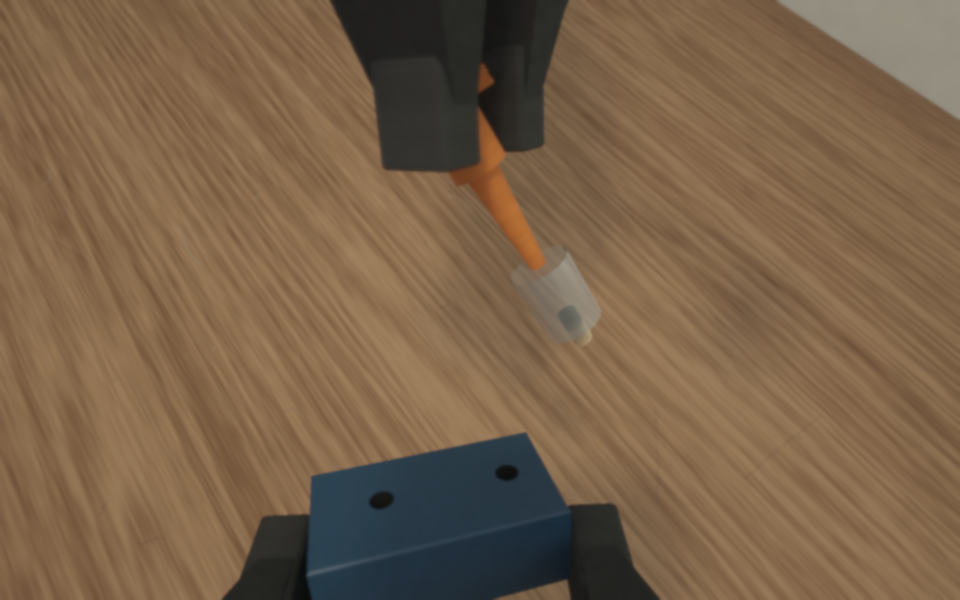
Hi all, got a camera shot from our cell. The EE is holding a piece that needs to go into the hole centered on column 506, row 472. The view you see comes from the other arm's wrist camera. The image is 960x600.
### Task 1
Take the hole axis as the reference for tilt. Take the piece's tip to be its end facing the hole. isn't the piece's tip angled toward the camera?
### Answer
no
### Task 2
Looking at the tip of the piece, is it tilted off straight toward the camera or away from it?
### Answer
Away
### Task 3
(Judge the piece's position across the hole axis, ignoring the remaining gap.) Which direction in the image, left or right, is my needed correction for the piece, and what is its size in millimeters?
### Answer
Left, 15.3 mm
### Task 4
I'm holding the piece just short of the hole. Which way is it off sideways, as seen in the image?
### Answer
Right.
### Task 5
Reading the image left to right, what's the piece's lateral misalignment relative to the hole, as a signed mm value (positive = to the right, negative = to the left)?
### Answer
+15.3 mm
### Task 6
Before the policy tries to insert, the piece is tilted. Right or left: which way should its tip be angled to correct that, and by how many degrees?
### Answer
Left, 28 degrees
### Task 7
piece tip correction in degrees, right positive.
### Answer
-28
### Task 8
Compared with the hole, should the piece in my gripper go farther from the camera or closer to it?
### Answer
It should go closer to the camera.
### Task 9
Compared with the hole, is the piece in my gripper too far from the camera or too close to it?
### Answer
It's too far from the camera.
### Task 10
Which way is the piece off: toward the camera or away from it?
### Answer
Away from the camera, 21.3 mm.
